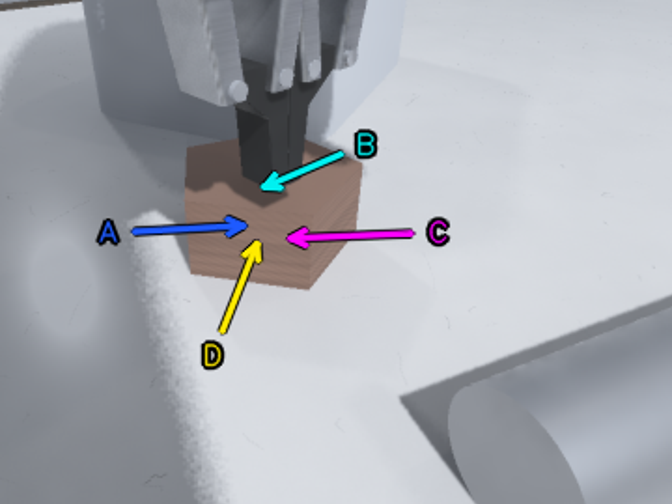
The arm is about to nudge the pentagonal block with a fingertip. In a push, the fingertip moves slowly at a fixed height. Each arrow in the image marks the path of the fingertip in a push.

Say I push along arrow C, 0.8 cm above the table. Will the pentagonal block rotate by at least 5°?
Yes

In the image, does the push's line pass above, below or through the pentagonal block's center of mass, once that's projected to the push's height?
Below it

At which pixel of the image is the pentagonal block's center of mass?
(266, 203)

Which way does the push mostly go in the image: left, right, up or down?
left
